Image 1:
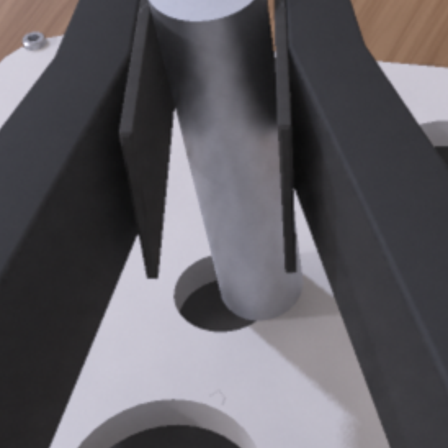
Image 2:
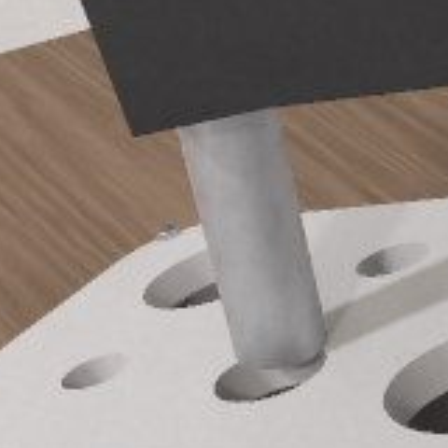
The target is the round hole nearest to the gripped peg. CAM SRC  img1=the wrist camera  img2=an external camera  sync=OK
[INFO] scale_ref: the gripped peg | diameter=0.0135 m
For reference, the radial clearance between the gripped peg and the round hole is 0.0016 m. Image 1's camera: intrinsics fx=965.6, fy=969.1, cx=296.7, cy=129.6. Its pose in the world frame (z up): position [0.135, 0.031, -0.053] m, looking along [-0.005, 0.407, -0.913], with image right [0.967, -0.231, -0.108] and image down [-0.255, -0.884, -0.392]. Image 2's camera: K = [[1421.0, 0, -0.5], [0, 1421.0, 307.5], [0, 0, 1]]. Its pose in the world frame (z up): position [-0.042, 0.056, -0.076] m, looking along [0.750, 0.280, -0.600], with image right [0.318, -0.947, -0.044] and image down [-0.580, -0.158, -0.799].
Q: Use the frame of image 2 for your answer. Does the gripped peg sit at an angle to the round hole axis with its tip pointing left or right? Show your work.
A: Tip at [281, 344]
30 mm back along its center line: [235, 156]
If it were straight, that would be at [211, 155]
The difference has a component of 22.2 px right
At about 7.42 px/mm, that's 22.2 / 7.42 = 3.0 mm
Its back end leans asin(3.0 / 30) = 6° that way, so its tip points left
Final answer: left

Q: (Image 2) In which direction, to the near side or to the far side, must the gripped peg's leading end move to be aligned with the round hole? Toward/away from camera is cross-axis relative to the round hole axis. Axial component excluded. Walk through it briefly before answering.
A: Image 2: tip at [281, 344], round hole at [269, 372]
Image 1: tip at [261, 283], round hole at [224, 290]
Let g be the gap along the axis, d the offset away from image 2's camera, and s the offset to the right in image 2
s ≈ 2.9 mm
In image 2 it looks 3.2 mm out along the axis: 0.92 g + 0.39 d = 3.2
In image 1 it looks 6.1 mm across the axis (right is positive): 0.92 d + 0.39 s = 6.1
Solving: g = 1.2 mm, d = 5.4 mm
Final answer: near side

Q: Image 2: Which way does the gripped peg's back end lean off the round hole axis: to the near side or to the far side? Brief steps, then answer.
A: If it were straight, the gripped peg would be seen about 68° from end-on
It's seen about 61° from end-on
Its back end leans 68 - 61 = 7° to the near side, so its tip points to the far side
Final answer: near side

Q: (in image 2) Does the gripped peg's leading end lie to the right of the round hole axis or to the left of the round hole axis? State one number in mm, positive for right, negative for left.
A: +2.9

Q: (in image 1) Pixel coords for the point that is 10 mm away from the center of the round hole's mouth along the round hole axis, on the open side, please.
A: [219, 248]

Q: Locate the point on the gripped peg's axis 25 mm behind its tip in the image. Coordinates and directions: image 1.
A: [244, 189]

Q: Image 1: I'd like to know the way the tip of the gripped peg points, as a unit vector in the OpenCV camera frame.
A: [0.07, 0.66, 0.75]

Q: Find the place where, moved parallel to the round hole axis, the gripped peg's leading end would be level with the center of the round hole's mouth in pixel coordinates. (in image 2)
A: [283, 351]

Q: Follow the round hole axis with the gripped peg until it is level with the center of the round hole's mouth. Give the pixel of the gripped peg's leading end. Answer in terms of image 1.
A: [261, 288]

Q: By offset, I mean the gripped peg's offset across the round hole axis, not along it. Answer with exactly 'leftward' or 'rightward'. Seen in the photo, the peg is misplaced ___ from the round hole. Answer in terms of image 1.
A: rightward

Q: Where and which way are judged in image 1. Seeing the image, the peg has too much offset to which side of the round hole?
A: The right
